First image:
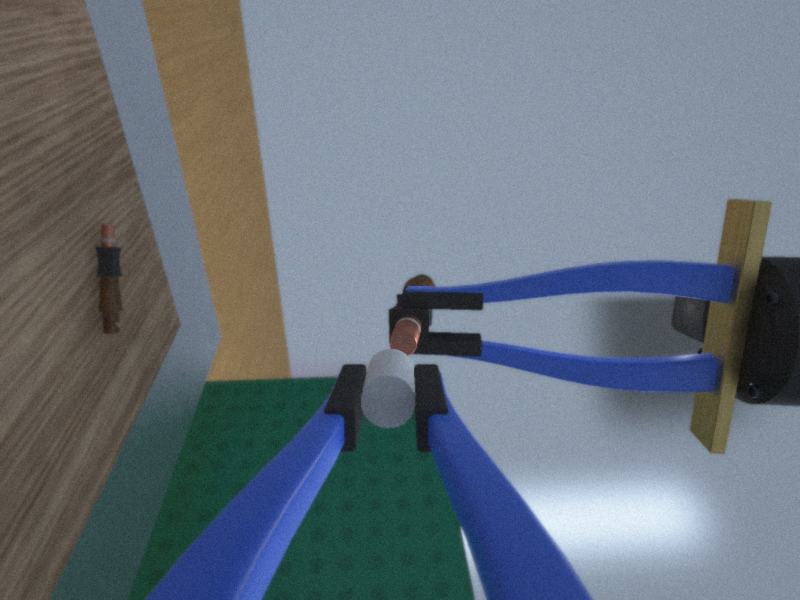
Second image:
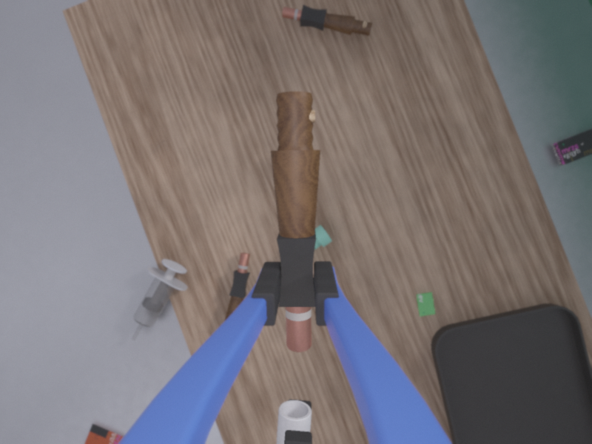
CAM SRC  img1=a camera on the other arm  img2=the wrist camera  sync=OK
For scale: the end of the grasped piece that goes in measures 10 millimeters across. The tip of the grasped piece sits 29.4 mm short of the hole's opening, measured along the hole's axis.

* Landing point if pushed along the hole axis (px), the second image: (294, 414)
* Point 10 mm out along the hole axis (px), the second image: (296, 386)
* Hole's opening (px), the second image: (295, 409)
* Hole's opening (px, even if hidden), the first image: (390, 370)
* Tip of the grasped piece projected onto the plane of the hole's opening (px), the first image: (402, 369)
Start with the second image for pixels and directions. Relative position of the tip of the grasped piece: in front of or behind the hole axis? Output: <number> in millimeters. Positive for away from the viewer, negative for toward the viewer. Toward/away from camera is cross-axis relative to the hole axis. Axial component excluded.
-3.5
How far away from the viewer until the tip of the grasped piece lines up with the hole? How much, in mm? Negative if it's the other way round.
+3.5
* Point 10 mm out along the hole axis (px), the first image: (391, 360)
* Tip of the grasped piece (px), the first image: (402, 343)
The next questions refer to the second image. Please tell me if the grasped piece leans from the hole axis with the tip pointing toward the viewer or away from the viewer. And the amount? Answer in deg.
Away, 6°
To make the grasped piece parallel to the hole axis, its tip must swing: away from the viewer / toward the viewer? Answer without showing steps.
Toward
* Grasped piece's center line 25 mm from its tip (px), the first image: (409, 323)
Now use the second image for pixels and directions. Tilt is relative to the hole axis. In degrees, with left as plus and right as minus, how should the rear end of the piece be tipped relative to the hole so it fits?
-5°
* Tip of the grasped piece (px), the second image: (299, 345)
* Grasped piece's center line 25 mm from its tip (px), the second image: (297, 286)
